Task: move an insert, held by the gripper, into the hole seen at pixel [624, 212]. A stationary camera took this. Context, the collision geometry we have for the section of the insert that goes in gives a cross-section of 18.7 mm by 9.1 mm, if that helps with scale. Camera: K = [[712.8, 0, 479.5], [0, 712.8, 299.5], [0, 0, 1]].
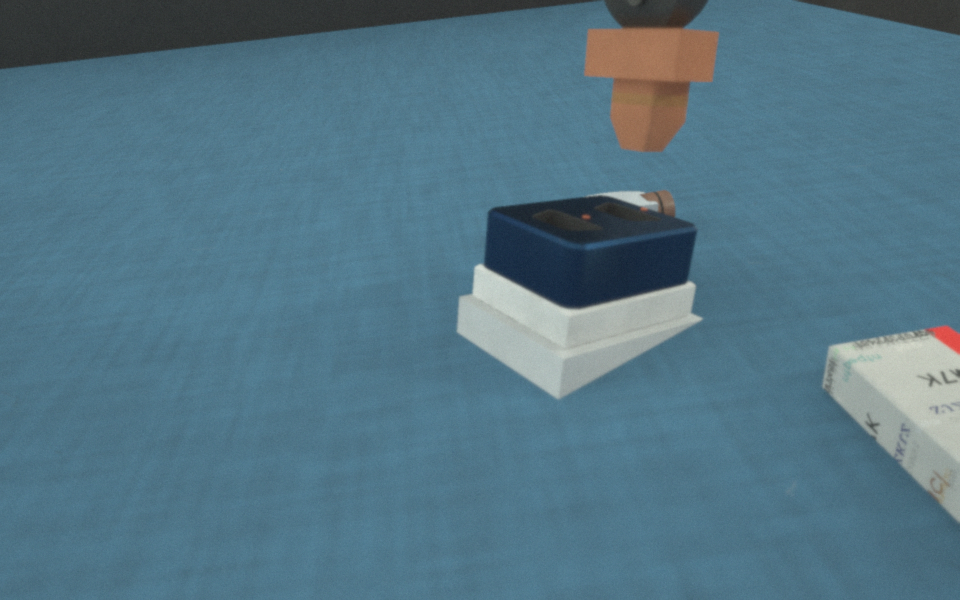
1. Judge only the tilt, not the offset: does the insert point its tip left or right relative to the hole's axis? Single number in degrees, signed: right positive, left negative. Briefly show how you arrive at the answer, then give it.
Tip at (638, 149)
30 mm back along its center line: (653, 14)
If it were straight, that would be at (659, 14)
The difference has a component of 6.2 px left
At about 4.56 px/mm, that's 6.2 / 4.56 = 1.4 mm
Its rear end leans asin(1.4 / 30) = 3° that way, so its tip points right
So: 3
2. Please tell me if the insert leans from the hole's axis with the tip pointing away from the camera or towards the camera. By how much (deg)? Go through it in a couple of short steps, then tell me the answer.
If it were straight, the insert would be seen about 81° from end-on
It's seen about 84° from end-on
Its rear end leans 84 - 81 = 3° away from the camera, so its tip points towards the camera
So: towards, 3°
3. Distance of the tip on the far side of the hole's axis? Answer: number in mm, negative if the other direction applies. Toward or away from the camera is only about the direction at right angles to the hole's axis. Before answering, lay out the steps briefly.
Tip at (638, 149), hole at (624, 212)
Gap along the axis ≈ 24.6 mm
Pushed straight in, it lands at (623, 247)
Its miss has a component of 34.9 px towards the camera
Scale that way ≈ 0.95 px/mm
Offset = 34.9 / 0.95 = 36.7 mm
So: -36.7
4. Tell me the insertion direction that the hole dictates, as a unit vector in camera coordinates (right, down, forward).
[-0.07, 0.93, 0.37]
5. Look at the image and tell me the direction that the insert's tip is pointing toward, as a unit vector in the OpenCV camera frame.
[-0.04, 0.95, 0.32]
